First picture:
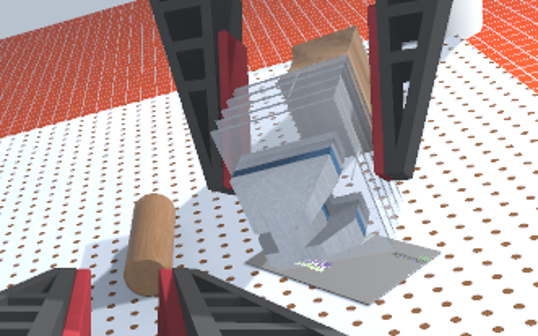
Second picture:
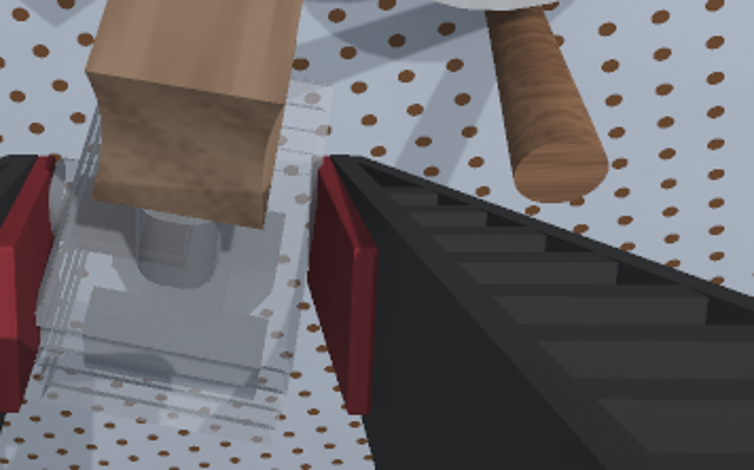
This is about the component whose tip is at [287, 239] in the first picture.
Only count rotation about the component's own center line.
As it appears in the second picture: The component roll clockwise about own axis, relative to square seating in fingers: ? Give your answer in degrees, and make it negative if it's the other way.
11
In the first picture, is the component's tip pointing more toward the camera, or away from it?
toward
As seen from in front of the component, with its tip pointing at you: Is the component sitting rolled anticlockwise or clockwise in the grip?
anticlockwise
